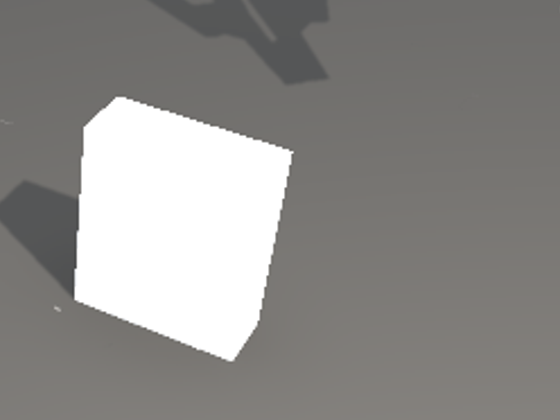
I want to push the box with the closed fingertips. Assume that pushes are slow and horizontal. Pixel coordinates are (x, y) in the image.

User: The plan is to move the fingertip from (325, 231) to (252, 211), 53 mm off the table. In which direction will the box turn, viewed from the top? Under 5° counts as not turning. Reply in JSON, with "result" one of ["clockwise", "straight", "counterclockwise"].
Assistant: {"result": "straight"}
